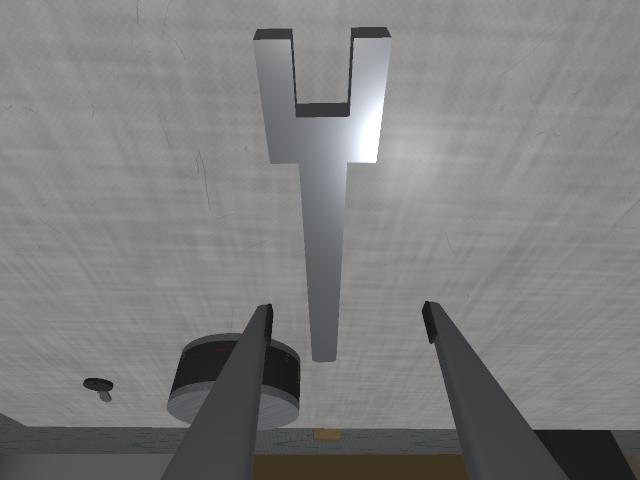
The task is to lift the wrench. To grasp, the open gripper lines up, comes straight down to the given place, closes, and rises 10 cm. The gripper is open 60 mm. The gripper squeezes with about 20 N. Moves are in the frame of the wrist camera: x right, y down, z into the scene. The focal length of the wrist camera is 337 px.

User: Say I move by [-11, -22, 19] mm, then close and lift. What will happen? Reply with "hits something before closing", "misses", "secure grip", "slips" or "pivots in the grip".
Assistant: secure grip

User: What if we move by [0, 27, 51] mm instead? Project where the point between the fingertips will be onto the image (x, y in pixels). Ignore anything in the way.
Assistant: [340, 338]

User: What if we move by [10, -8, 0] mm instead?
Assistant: [371, 287]
